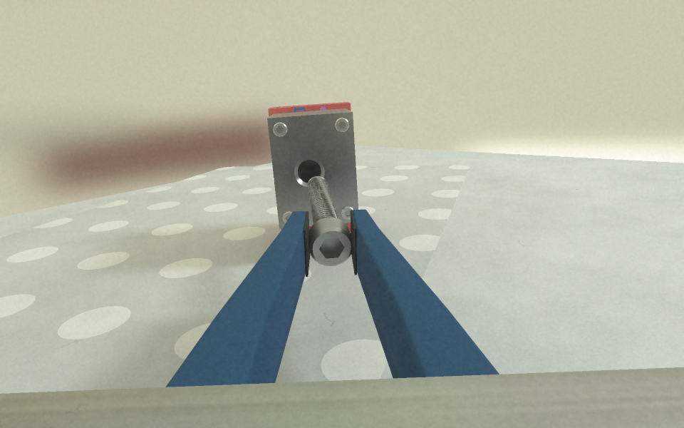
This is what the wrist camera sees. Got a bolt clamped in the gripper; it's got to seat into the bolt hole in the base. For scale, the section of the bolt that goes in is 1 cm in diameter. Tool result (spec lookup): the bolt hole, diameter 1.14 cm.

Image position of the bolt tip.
(317, 185)

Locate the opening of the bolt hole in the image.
(309, 172)

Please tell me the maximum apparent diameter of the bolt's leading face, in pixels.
20 px

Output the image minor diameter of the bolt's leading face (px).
19 px

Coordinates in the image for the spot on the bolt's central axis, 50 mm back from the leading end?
(328, 231)

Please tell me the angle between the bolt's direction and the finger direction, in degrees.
10 deg

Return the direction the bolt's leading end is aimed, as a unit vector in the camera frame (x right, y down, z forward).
[-0.13, -0.40, 0.91]

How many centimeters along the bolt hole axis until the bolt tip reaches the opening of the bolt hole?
Hard to tell from nearly end-on: probably 0 to 0.8 cm. A side view would help.

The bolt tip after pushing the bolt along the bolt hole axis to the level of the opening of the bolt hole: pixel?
(317, 183)

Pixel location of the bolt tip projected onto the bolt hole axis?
(309, 173)

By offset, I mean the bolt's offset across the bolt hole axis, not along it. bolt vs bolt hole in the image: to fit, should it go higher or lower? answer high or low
high

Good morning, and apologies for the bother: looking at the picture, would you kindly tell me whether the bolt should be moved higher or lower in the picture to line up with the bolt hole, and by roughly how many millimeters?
Higher, by 6 mm

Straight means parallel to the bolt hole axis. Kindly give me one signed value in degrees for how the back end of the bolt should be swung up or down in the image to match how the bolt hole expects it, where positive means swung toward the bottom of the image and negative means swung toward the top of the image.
-8°

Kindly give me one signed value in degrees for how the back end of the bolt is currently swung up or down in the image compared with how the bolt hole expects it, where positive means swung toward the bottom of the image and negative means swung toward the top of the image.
+8°

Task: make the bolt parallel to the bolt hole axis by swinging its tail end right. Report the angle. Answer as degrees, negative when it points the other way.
-3
